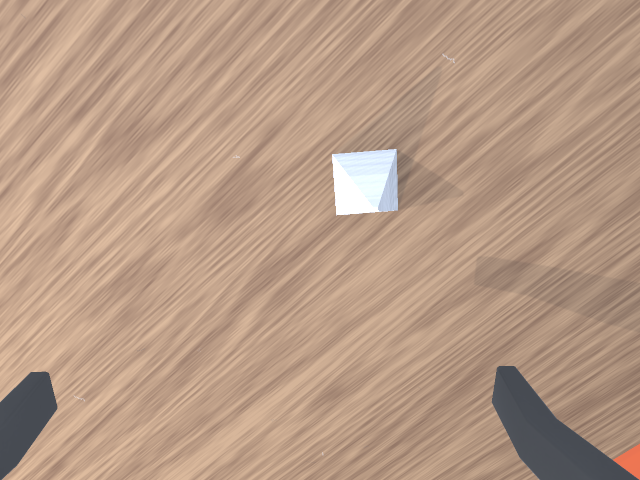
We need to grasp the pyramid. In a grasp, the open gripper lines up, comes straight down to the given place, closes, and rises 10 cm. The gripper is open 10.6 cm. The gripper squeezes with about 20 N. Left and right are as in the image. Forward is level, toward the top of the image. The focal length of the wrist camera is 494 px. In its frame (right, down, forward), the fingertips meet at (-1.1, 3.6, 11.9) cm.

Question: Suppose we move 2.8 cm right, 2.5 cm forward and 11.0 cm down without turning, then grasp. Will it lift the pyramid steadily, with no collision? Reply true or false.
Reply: true
